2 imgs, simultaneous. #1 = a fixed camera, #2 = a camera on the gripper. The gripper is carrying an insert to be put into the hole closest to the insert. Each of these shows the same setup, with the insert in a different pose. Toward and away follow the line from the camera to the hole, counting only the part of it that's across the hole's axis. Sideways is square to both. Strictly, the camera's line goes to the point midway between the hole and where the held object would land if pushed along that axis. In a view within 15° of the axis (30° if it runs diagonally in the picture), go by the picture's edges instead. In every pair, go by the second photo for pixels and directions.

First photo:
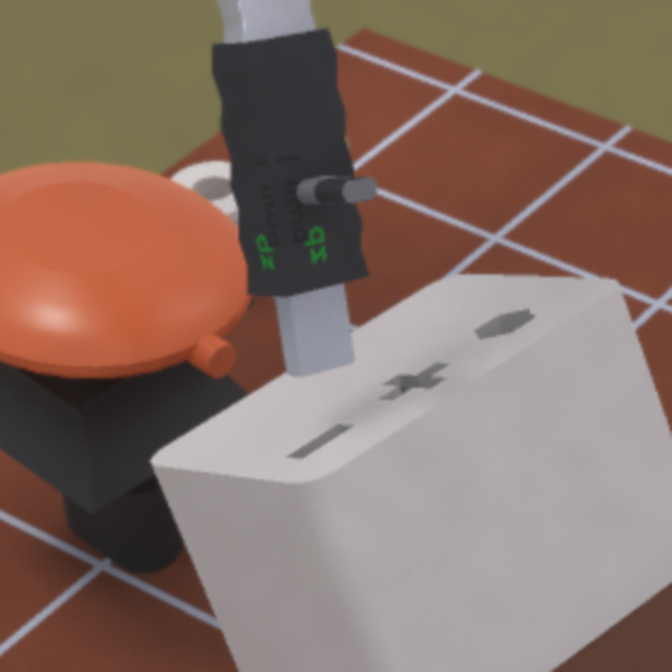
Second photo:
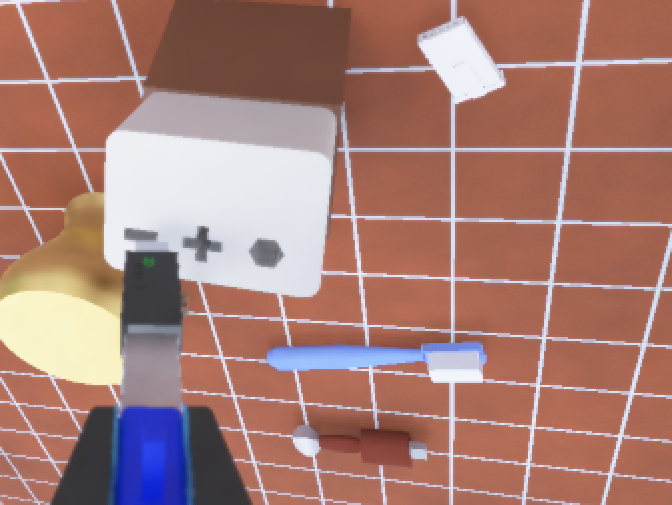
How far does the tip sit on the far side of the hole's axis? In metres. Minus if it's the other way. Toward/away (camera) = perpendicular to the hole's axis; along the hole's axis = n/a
-0.0032
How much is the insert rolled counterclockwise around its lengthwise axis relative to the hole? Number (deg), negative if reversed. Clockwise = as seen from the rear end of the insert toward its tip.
0

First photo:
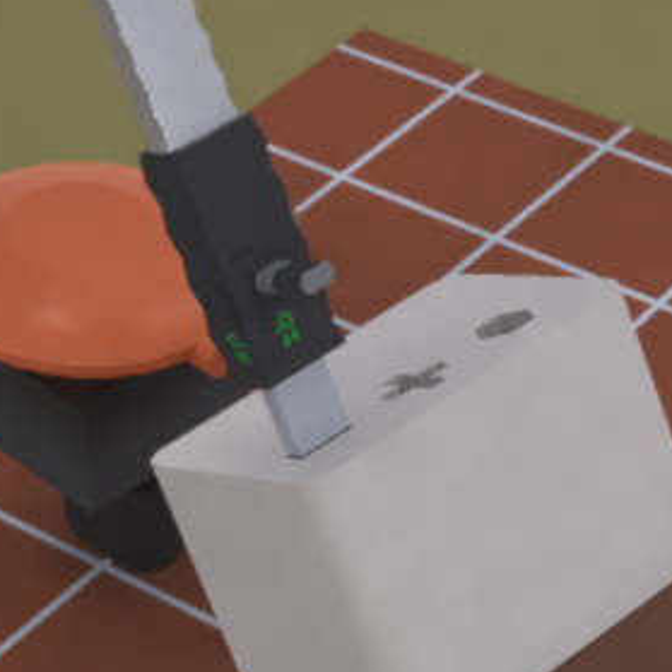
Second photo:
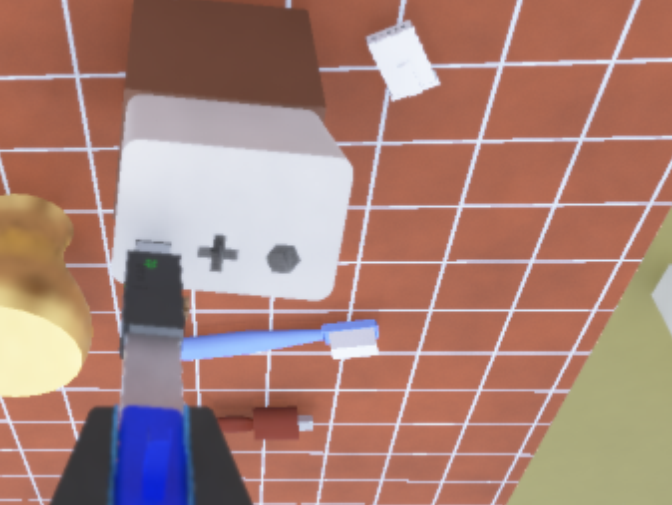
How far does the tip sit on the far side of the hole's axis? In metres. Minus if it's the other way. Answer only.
0.0001
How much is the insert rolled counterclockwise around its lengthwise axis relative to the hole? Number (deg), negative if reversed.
0
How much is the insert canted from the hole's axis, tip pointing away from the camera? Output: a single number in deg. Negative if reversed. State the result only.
0
